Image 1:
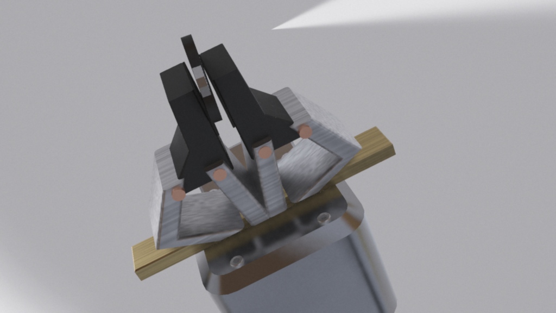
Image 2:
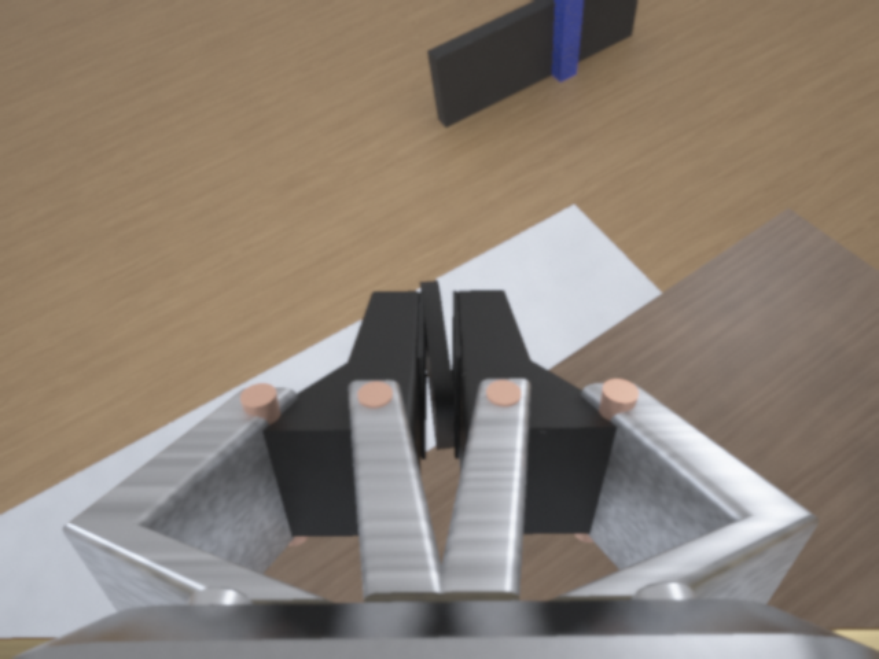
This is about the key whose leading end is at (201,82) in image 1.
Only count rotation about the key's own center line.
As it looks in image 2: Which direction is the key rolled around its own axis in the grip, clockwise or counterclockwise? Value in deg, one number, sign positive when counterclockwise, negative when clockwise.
6
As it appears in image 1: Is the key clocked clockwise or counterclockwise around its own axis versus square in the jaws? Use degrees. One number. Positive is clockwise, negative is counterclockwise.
6
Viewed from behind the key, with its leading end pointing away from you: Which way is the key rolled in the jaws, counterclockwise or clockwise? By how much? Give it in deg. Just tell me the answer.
Counterclockwise, 6°
